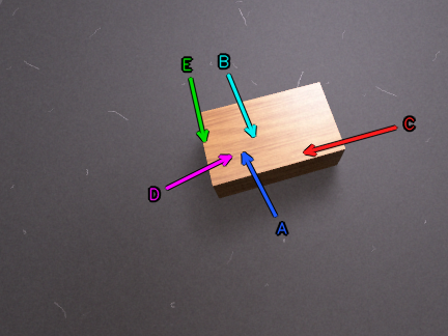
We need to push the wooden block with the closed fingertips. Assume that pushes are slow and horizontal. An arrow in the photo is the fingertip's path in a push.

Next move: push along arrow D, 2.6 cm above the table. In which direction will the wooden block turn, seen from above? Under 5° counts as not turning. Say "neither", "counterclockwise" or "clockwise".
neither
